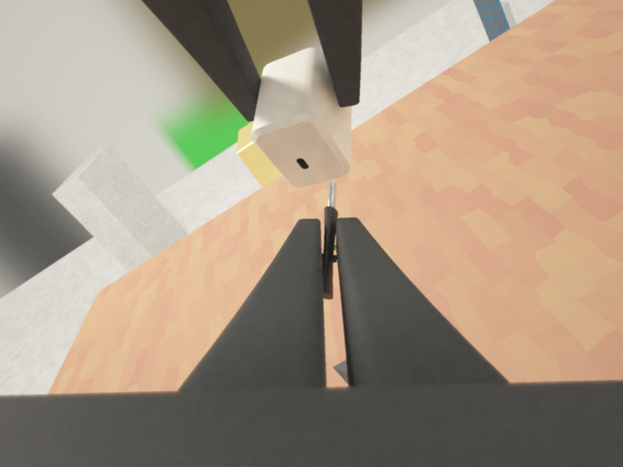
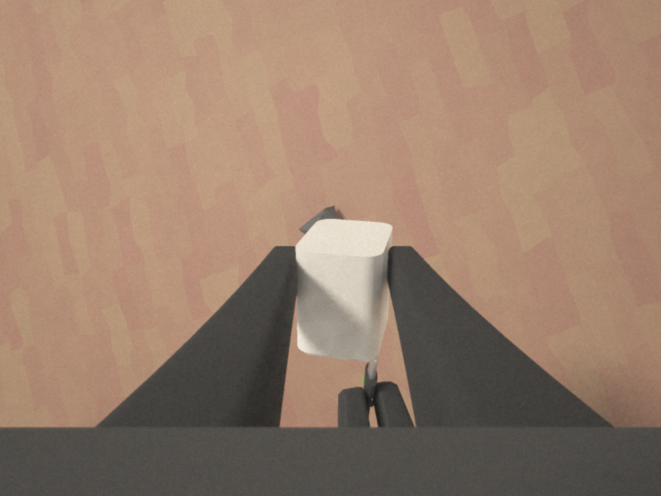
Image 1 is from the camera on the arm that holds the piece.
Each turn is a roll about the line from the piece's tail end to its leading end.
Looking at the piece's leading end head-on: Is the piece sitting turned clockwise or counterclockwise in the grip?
clockwise
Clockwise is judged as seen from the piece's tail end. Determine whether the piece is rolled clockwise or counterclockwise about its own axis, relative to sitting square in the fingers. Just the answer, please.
counterclockwise
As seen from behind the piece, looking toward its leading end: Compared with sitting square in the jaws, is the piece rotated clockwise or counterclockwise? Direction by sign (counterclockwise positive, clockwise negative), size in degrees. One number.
10
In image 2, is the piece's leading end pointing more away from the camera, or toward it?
toward
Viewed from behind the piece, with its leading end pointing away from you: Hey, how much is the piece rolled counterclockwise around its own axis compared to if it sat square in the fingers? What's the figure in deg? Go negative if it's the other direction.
10
